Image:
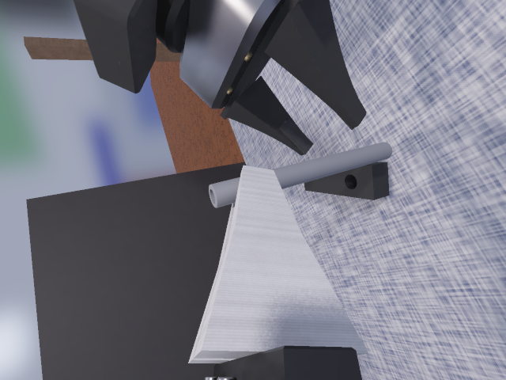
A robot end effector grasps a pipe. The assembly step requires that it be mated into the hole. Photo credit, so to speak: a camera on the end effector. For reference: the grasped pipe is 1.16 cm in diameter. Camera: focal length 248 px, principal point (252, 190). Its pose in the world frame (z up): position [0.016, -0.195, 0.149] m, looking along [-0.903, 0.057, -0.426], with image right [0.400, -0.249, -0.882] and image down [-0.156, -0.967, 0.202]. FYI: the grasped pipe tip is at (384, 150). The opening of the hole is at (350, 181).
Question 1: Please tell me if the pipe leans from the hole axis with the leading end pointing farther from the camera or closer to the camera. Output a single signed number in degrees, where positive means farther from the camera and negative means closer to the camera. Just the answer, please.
-2
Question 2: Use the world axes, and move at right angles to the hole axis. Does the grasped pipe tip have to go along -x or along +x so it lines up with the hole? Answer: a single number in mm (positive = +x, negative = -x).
-36.2
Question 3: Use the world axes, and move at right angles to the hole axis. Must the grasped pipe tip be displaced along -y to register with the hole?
yes
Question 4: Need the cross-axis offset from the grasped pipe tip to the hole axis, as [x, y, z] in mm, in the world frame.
[-36.2, -14.7, 0.0]
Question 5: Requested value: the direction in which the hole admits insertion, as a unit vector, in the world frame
[0.00, 0.00, -1.00]
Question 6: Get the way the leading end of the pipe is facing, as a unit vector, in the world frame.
[0.04, 0.04, -1.00]
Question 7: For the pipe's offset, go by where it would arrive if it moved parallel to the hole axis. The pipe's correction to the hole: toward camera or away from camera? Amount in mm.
Away from camera, 35.5 mm.
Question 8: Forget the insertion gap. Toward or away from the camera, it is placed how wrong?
Too much toward the camera
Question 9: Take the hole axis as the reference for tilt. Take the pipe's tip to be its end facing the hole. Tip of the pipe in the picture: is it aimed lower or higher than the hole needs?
higher
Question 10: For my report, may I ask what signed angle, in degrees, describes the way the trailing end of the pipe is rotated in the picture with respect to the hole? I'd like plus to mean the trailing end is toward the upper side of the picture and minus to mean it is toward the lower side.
-2°
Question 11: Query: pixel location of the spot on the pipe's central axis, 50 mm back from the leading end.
(325, 166)
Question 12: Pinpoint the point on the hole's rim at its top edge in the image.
(348, 174)
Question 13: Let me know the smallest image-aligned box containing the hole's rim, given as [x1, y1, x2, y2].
[344, 174, 356, 189]
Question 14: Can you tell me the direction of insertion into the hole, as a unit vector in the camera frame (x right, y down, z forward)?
[0.88, -0.20, 0.43]
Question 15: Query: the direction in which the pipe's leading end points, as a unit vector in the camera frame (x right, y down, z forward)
[0.89, -0.24, 0.39]
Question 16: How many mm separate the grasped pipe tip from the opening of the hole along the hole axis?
1.7 mm
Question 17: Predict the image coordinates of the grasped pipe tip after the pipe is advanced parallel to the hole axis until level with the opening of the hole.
(385, 150)
